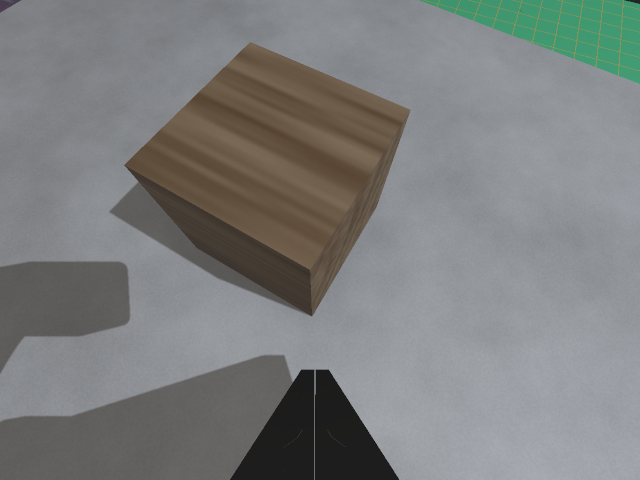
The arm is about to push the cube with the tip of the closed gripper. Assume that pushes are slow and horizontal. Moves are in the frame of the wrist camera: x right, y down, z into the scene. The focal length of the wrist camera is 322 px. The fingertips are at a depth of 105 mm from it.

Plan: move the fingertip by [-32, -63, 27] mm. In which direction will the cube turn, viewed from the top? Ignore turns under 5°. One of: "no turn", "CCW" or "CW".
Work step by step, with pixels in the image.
The push goes from [314, 385] to [238, 202].
In the image, it goes mostly up.
The center of mass is at [283, 191]. Projected to the push's height, it's at [286, 204].
The push's line passes left of the center of mass.
Pushing up, left of the center of mass, turns it clockwise.
Answer: CW

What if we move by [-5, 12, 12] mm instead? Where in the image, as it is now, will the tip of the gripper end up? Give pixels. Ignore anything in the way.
[300, 404]

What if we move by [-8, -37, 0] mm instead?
[290, 272]
